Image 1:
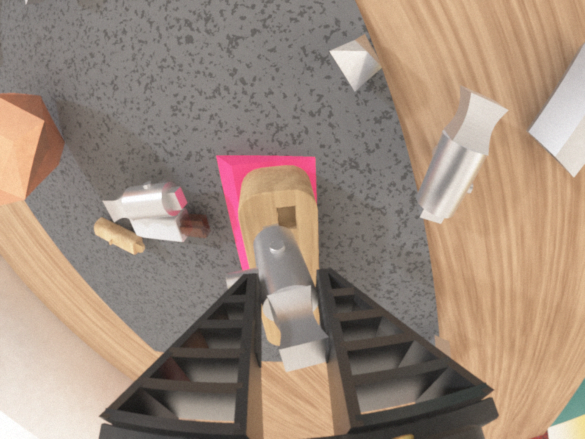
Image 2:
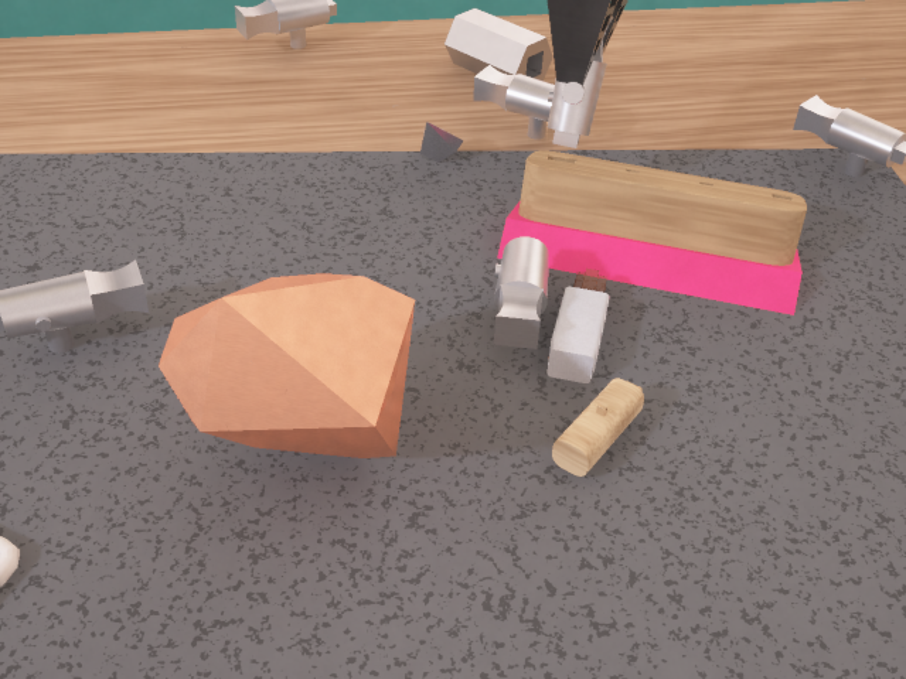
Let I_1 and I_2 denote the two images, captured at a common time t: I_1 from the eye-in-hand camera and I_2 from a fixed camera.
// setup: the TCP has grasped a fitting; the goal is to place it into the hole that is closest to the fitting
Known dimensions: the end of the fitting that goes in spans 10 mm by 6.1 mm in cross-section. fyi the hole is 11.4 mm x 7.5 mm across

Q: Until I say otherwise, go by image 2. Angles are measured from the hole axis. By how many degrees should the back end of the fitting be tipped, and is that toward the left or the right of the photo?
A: 3°, toward the left.
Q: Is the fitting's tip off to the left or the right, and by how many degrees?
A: The left, 3°
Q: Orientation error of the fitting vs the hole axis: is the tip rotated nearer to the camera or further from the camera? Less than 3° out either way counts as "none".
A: nearer
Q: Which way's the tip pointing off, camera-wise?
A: Toward the camera.
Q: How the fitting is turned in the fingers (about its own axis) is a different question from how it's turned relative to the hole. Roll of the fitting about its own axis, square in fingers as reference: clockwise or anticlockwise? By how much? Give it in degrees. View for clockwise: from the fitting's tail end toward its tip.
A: anticlockwise, 4°
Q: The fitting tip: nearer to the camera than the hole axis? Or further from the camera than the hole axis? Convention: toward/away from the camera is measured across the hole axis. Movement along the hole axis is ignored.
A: nearer
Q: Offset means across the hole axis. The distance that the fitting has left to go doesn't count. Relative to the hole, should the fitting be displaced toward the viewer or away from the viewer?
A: Away from the viewer
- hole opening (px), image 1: (287, 219)
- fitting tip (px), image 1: (271, 234)
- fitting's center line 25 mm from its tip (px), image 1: (284, 281)
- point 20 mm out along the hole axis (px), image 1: (290, 251)
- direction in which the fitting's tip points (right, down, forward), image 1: [-0.22, -0.58, 0.78]
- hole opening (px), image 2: (561, 159)
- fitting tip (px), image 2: (564, 145)
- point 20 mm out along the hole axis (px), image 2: (569, 111)
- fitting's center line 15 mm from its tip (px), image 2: (572, 109)
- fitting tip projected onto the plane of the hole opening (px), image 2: (562, 162)
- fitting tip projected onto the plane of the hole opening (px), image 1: (271, 223)
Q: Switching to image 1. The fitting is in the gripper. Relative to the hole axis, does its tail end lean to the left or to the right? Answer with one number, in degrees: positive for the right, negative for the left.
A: 8
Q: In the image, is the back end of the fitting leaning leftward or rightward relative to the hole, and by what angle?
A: Rightward, 8°
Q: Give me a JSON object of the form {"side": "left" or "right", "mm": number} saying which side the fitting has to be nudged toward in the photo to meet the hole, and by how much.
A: {"side": "right", "mm": 6}
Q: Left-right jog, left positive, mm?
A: -6 mm
